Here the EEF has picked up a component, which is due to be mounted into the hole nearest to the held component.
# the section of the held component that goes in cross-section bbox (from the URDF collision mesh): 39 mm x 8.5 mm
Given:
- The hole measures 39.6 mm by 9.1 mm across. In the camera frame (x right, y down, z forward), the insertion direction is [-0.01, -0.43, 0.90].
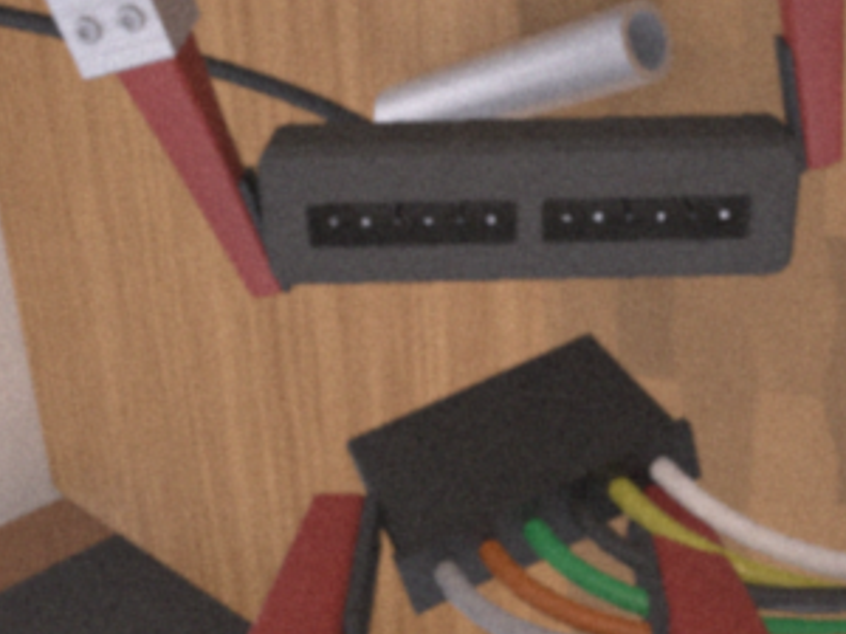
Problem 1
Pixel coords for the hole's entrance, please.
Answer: (412, 224)

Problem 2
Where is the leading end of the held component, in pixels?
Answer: (477, 406)

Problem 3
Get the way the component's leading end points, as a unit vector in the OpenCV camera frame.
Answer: [-0.36, -0.39, 0.85]

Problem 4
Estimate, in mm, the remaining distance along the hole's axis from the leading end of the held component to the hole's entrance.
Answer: 57.7 mm

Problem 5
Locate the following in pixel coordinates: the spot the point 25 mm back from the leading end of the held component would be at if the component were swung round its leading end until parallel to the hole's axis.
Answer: (475, 513)

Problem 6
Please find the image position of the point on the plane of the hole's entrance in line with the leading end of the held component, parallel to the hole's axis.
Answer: (479, 244)

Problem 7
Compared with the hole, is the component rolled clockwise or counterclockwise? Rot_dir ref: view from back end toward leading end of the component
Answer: counterclockwise

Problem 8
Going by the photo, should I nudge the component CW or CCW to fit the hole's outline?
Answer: Nudge it 14° CW.

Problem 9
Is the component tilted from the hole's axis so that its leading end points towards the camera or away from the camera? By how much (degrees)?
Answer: away, 3°

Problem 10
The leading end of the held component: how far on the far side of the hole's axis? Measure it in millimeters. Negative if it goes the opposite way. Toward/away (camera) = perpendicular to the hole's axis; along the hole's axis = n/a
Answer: 3.1

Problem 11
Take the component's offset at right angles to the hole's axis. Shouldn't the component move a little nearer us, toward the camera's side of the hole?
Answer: Yes

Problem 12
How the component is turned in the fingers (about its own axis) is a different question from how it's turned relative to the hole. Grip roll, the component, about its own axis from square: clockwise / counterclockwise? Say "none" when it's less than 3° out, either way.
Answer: counterclockwise

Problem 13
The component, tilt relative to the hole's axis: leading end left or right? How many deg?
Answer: left, 20°

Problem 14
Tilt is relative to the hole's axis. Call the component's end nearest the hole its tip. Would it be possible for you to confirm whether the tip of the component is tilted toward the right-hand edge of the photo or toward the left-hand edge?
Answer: It is tilted toward the left-hand edge.

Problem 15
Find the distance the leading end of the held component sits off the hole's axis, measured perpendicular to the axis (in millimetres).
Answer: 13.5 mm

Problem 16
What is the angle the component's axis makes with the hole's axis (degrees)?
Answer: 20°
